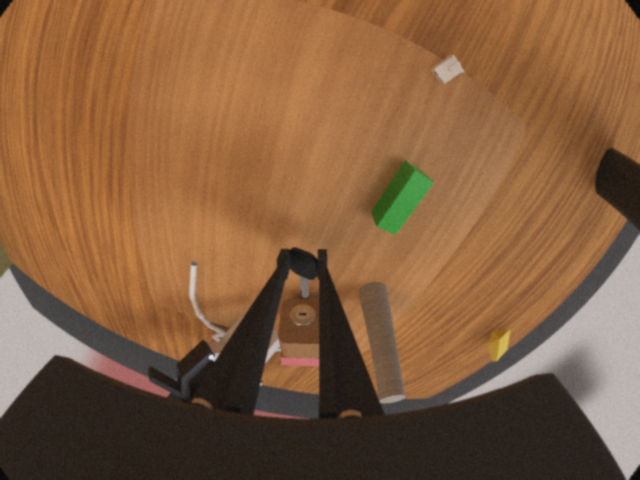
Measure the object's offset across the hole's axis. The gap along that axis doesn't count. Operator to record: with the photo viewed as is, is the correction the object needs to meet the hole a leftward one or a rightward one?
Leftward
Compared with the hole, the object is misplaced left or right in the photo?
Right
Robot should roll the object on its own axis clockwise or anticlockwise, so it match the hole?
anticlockwise
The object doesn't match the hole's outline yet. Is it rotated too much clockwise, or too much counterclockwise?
It's rotated too much clockwise.
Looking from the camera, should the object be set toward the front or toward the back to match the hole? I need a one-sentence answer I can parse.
It should be set toward the back.
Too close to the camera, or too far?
Too close.
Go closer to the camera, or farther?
Farther.
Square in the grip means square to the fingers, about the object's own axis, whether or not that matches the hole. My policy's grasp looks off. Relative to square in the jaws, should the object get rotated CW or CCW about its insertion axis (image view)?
CCW
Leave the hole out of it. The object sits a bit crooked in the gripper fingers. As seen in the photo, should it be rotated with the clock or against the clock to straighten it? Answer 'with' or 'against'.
against
